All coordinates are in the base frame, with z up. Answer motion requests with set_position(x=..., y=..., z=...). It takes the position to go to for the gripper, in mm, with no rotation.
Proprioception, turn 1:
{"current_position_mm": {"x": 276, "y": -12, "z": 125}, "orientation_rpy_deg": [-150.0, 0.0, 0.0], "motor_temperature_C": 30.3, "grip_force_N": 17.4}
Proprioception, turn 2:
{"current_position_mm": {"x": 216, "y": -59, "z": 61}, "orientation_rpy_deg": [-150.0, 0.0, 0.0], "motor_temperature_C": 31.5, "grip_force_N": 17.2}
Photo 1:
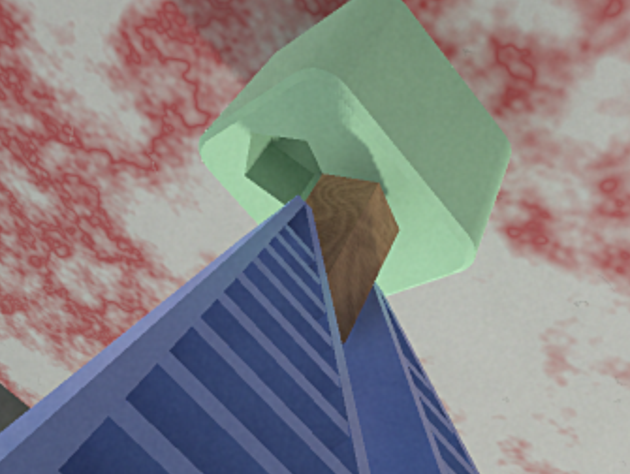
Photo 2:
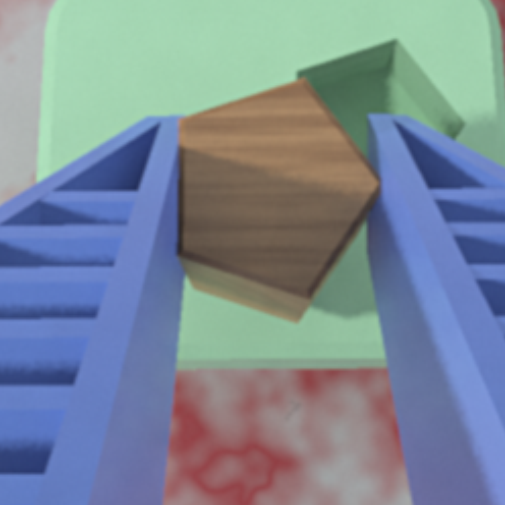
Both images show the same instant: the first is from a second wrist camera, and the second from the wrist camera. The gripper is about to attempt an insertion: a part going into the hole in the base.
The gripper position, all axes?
{"x": 216, "y": -59, "z": 61}
